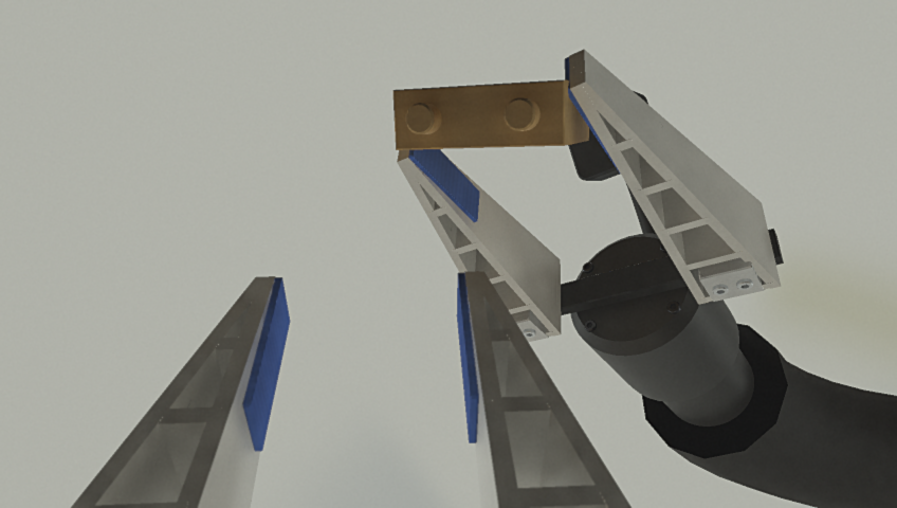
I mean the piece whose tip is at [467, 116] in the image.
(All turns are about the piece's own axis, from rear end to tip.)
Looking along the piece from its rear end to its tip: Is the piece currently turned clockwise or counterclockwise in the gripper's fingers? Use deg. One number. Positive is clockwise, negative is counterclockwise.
-19

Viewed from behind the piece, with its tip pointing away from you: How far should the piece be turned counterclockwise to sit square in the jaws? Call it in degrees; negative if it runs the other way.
-19

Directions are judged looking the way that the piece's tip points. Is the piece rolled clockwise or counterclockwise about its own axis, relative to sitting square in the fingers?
counterclockwise

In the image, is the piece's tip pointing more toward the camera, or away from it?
toward

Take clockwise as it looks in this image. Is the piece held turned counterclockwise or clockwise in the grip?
clockwise
